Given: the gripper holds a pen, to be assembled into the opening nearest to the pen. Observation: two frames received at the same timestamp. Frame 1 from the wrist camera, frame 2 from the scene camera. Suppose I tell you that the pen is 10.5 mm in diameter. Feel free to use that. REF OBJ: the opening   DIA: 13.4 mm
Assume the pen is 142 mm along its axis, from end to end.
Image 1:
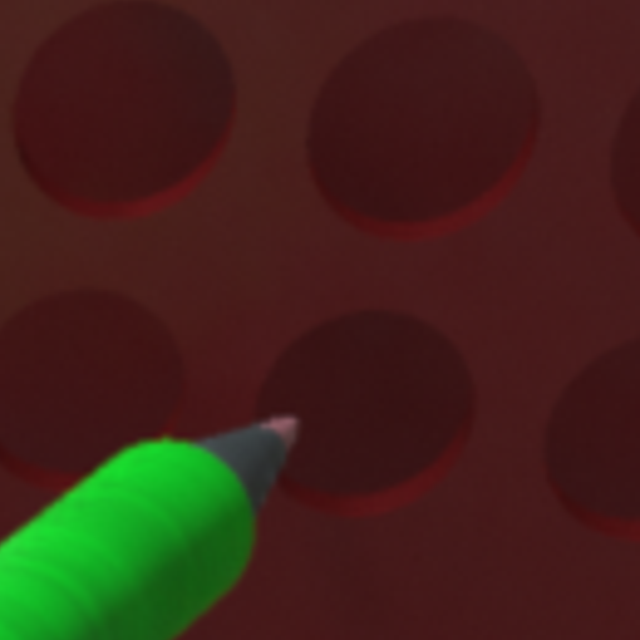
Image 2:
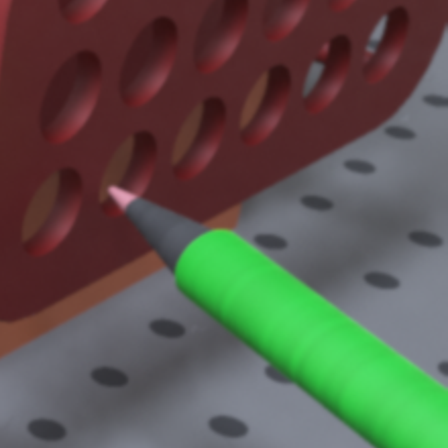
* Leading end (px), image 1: [290, 425]

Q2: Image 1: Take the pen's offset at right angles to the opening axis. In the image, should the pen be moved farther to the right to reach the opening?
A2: Yes

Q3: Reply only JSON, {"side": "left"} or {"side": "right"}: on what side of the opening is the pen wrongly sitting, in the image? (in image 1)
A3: {"side": "left"}
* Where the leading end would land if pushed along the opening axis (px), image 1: [290, 424]
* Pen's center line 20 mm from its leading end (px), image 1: [179, 517]
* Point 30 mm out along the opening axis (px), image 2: [320, 254]

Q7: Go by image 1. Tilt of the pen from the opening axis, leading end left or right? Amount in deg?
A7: 19° right

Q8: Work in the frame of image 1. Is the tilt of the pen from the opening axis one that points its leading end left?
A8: No
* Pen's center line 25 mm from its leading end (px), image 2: [222, 275]
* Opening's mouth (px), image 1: [363, 414]
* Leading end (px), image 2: [111, 189]
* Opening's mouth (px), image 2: [128, 174]
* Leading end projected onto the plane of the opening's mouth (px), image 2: [109, 189]
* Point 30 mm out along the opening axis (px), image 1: [383, 581]
